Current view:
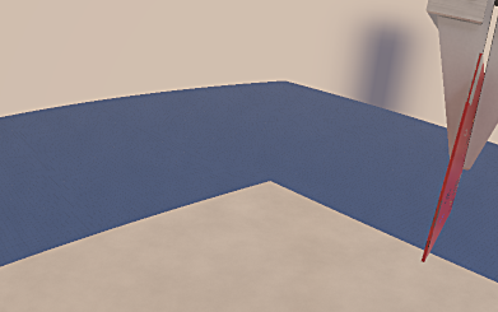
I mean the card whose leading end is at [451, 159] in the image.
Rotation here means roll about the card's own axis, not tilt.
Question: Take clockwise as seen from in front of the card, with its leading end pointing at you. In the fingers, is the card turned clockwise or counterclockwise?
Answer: clockwise
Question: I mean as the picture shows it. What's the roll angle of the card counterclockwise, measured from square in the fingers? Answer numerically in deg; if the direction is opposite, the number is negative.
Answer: -2
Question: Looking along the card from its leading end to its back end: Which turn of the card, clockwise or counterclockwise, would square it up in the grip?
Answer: counterclockwise
